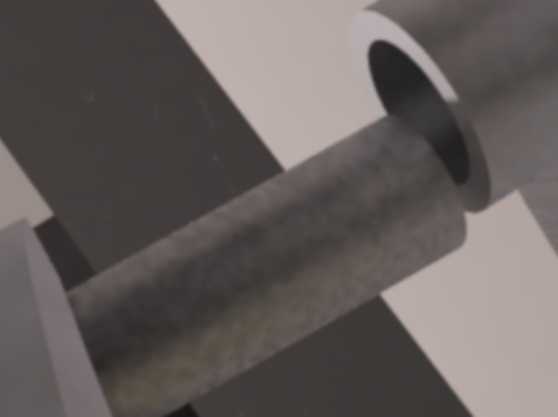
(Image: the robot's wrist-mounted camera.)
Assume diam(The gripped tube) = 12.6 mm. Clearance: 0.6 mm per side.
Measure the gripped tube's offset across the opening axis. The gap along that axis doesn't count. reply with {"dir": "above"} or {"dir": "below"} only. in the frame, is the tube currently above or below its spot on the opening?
{"dir": "below"}
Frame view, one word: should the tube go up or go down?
up
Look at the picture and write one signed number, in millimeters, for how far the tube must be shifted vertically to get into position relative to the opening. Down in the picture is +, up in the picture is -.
-5.0 mm
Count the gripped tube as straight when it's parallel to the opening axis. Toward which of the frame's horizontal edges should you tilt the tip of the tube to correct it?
Toward the top edge
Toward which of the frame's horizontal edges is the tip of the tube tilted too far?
Toward the bottom edge
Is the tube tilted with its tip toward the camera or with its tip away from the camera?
It's tilted 3° with its tip away from the camera.
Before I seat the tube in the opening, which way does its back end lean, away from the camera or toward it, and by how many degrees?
Toward the camera, by 3 degrees.
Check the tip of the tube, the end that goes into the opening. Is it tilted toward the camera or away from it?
Away from it
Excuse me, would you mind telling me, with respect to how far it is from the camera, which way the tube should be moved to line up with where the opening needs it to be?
Nearer the camera
